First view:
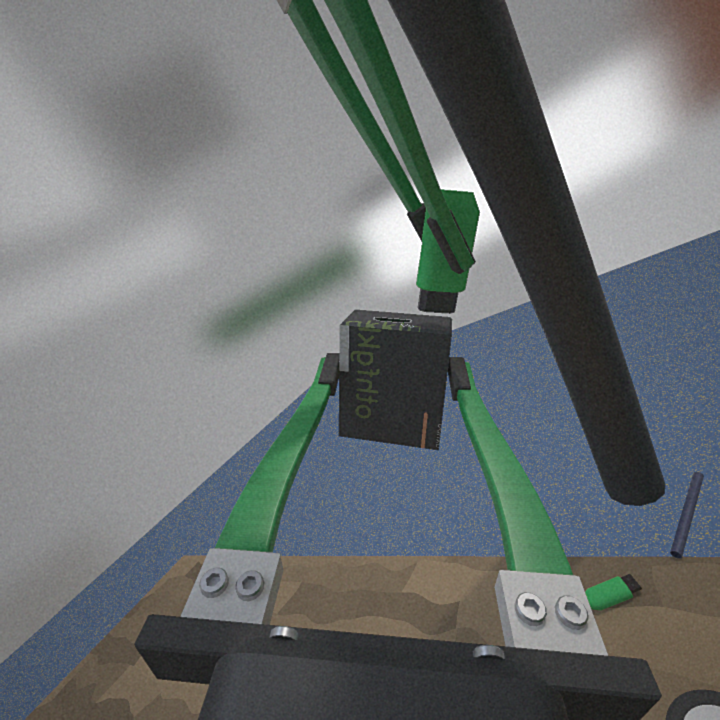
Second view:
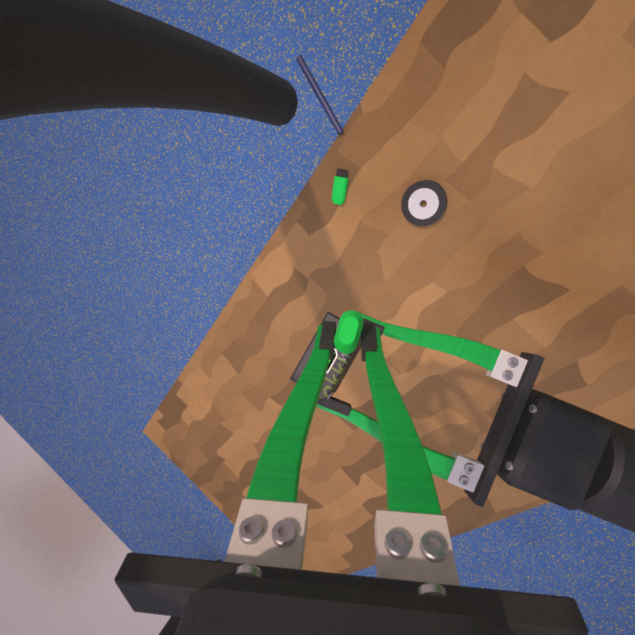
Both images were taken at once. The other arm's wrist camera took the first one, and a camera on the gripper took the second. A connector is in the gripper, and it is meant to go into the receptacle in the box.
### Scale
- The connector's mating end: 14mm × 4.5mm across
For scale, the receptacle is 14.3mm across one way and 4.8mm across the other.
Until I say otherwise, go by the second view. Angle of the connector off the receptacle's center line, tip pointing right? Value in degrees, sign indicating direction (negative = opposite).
-5

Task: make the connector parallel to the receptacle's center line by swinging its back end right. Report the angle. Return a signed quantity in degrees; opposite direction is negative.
-5

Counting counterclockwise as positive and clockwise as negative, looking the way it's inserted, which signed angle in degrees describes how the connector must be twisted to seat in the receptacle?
-14°

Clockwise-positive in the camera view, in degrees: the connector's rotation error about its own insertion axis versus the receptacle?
-14°

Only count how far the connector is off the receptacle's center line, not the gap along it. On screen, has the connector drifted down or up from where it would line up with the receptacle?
Up

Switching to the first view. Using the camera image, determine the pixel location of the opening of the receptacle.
(392, 320)

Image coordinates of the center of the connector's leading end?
(436, 311)

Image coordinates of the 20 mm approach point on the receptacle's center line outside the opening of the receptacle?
(395, 269)

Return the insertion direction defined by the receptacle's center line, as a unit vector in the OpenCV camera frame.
[-0.03, 0.93, 0.36]

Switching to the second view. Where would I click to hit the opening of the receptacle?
(328, 361)

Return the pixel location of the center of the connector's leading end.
(348, 336)

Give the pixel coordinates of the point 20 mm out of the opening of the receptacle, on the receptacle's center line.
(322, 362)

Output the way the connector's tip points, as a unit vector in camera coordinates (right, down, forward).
[0.08, 0.12, 0.99]

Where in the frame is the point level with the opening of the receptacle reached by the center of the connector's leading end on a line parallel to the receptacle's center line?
(349, 337)

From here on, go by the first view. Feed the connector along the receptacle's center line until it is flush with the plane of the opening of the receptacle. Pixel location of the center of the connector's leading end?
(435, 326)

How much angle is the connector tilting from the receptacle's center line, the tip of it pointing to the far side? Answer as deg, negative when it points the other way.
4

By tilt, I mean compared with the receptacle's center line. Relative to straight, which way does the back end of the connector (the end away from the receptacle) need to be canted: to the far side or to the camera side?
Far side
